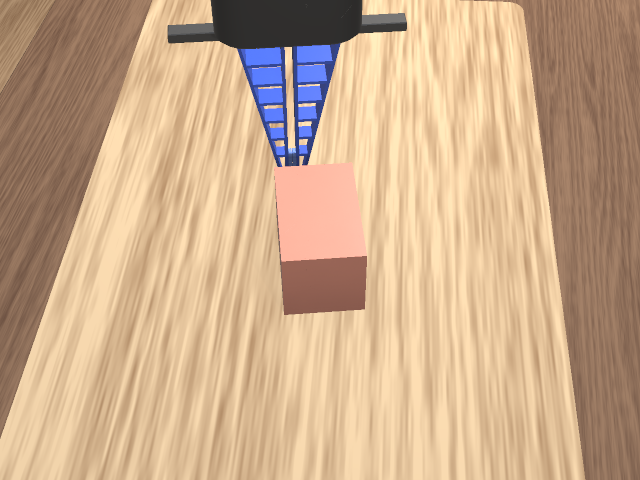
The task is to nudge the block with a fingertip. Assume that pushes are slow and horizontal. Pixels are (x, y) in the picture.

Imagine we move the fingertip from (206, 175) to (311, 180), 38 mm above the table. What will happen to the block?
It slides, and turns clockwise by about 25° (seen from above).
